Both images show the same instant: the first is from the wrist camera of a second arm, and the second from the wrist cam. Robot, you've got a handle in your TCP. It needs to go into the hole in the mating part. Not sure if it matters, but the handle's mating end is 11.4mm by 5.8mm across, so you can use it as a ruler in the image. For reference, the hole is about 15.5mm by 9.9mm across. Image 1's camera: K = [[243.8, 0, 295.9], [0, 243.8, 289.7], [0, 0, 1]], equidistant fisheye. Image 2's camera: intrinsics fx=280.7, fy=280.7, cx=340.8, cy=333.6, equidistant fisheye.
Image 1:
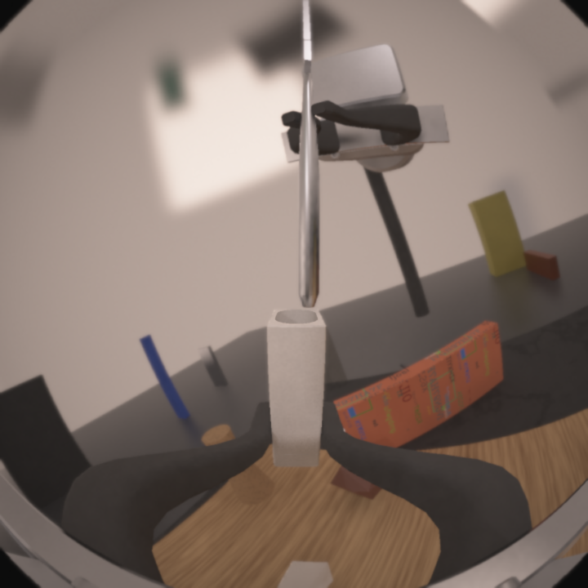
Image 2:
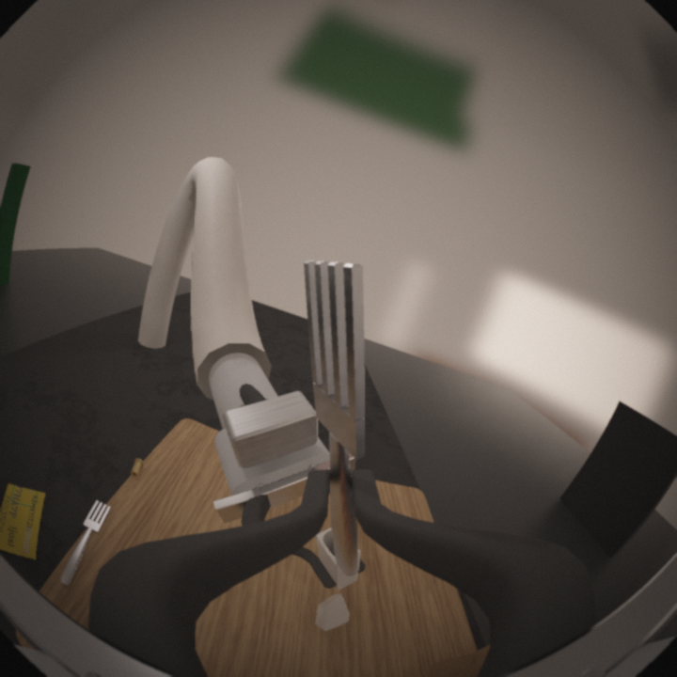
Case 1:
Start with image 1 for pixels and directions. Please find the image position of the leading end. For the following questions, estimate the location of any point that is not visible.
(308, 304)
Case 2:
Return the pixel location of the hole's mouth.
(296, 315)
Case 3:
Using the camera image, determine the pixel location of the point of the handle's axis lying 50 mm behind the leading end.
(308, 138)
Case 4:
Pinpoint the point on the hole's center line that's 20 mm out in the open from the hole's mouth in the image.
(296, 232)
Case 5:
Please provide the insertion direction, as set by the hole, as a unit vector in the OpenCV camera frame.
[0.00, 0.99, 0.12]
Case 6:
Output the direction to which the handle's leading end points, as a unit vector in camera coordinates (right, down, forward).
[0.00, 0.98, 0.18]
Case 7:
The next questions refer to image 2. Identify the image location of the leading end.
(346, 568)
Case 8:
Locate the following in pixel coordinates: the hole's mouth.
(337, 543)
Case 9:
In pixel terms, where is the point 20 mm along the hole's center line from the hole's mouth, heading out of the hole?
(337, 522)
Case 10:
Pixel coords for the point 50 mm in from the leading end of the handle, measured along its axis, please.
(342, 500)
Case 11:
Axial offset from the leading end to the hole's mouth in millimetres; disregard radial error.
0.4 mm
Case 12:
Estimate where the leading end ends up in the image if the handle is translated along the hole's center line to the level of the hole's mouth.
(346, 569)
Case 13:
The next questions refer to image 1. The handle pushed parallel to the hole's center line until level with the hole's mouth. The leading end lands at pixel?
(308, 306)
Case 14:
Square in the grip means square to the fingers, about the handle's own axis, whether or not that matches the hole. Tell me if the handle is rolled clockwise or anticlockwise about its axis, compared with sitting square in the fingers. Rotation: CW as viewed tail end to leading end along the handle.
Anticlockwise
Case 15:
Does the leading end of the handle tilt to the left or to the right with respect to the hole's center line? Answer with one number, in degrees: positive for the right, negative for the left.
-0.1
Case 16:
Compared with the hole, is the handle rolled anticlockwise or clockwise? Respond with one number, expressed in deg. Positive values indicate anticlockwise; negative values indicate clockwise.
-1.2
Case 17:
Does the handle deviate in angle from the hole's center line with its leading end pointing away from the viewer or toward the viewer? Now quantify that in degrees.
Away, 3.8°
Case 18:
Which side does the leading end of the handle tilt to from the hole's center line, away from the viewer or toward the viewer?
Away
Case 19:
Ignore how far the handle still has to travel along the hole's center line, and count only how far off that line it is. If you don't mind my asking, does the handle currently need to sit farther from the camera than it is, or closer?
closer
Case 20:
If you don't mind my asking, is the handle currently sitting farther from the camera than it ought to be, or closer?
farther
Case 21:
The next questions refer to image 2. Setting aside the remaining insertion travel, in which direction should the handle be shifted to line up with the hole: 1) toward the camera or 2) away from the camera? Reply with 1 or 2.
2
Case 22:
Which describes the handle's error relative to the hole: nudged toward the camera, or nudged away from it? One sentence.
It's nudged toward the camera.
